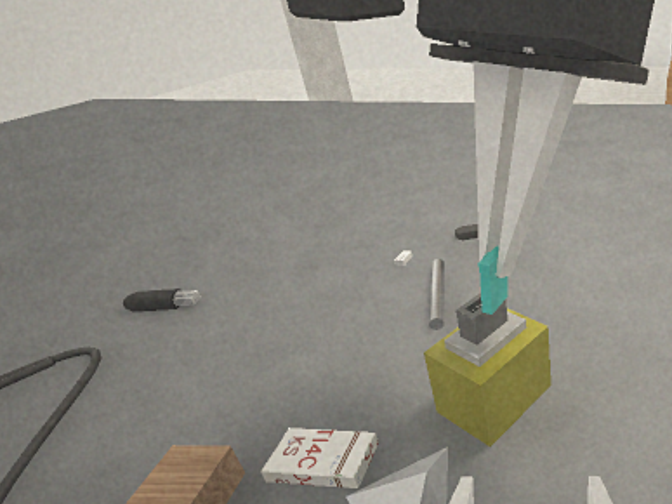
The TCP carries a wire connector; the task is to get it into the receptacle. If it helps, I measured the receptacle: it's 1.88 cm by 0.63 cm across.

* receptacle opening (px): (480, 302)

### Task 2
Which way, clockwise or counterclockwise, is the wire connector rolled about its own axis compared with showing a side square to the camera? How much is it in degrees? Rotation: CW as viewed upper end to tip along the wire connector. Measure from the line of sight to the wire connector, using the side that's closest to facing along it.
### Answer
29° clockwise
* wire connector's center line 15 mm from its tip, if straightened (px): (492, 279)

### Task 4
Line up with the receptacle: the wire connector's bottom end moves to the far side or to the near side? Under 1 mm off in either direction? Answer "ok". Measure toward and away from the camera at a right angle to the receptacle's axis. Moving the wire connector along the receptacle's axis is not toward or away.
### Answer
far side

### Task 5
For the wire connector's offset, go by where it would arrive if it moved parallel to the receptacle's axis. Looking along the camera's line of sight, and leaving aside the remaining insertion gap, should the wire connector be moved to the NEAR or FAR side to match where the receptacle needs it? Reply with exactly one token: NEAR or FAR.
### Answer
FAR
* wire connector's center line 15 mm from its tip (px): (494, 279)

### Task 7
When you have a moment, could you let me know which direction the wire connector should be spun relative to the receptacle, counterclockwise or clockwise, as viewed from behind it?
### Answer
Clockwise

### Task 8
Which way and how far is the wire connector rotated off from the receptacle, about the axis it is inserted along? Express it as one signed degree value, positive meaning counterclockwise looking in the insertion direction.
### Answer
+15°

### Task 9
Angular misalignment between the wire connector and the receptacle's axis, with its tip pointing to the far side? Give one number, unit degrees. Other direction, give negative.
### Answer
-1

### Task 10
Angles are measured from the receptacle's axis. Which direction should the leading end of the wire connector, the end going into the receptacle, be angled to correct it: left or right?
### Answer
right
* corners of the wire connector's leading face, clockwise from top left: (498, 294), (508, 296), (492, 315), (482, 312)

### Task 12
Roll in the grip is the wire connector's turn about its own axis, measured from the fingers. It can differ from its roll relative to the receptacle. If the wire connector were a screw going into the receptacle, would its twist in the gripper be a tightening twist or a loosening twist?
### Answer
It would be a loosening twist of 14 degrees.
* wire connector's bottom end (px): (495, 304)
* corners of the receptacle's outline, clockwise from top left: (464, 309), (488, 291), (496, 295), (473, 313)
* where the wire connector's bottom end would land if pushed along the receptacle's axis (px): (497, 316)
